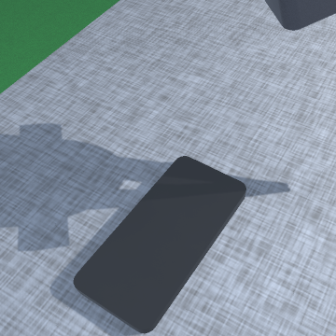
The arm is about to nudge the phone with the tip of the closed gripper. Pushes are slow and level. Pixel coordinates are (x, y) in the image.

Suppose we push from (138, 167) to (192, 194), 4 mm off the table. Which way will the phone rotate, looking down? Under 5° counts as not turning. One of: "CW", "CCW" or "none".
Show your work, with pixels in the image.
In the image, it goes mostly right.
The center of mass is at (167, 233).
The push's line passes above the center of mass.
Pushing right, above the center of mass, turns it clockwise.
Answer: CW
